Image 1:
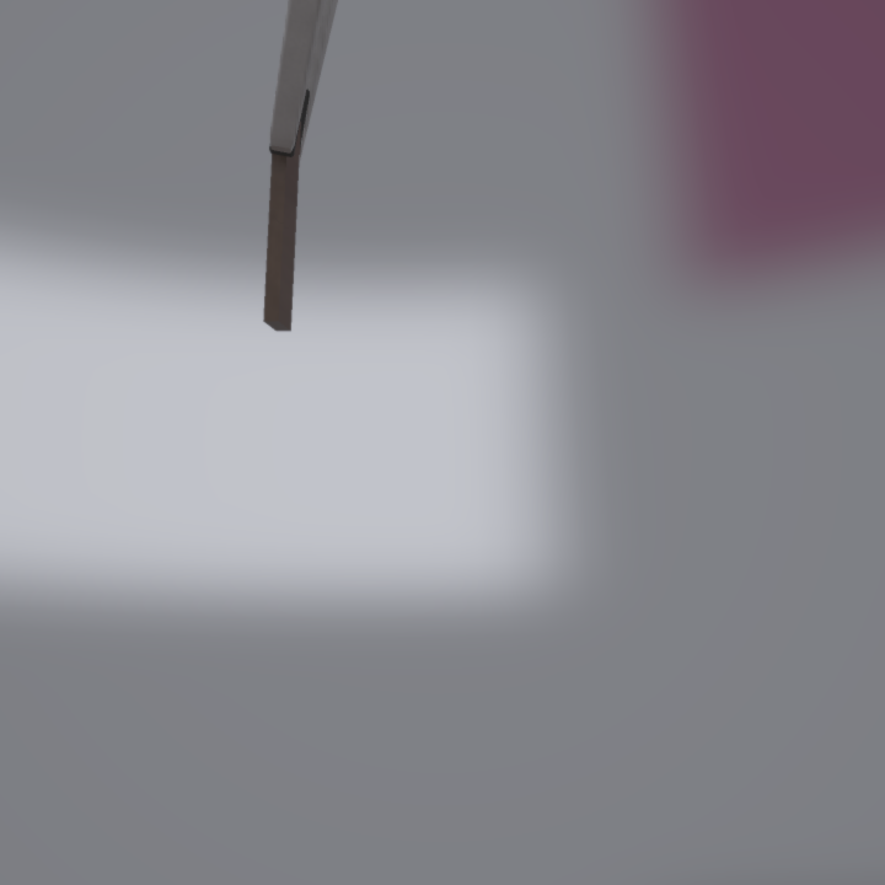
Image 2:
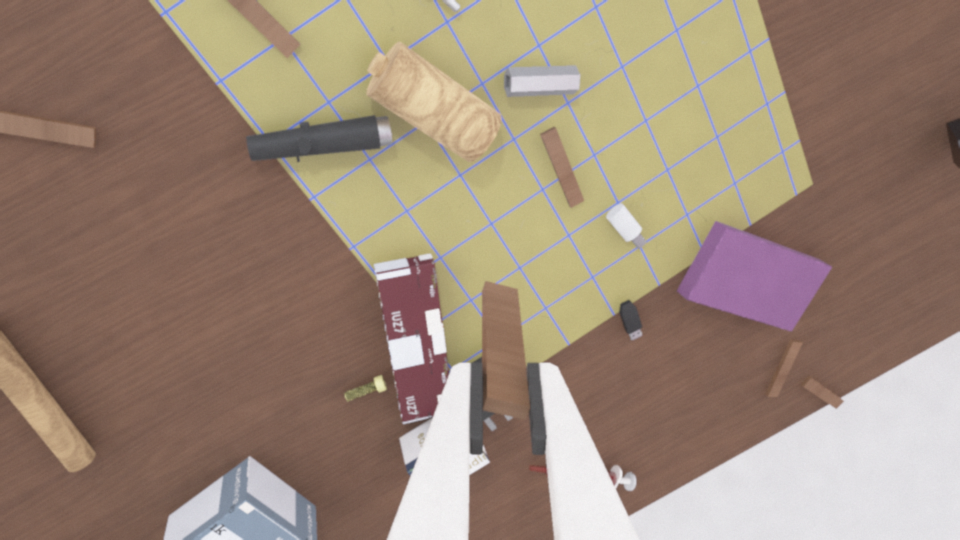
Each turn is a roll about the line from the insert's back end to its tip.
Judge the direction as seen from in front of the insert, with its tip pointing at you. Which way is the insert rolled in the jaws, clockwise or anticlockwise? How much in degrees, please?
16° anticlockwise
